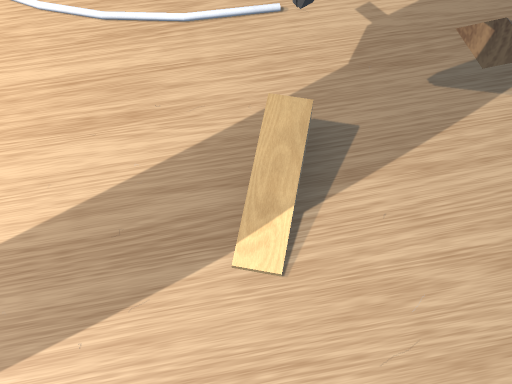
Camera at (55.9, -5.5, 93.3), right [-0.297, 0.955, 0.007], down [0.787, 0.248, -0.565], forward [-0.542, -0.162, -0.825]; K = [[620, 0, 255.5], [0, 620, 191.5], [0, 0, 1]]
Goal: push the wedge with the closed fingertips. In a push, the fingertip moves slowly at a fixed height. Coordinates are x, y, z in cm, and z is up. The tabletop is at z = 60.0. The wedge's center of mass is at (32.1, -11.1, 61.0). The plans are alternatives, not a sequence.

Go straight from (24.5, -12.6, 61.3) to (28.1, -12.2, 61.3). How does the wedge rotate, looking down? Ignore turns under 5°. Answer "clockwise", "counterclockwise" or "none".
none

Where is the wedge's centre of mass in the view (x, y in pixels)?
(278, 163)

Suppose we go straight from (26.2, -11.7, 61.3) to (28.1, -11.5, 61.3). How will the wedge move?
It slides along with almost no turn.

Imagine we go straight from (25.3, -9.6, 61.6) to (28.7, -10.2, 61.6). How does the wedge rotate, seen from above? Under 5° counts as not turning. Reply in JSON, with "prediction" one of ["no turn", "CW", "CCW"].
{"prediction": "no turn"}

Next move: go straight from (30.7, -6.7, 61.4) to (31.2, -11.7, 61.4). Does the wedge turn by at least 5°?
Yes
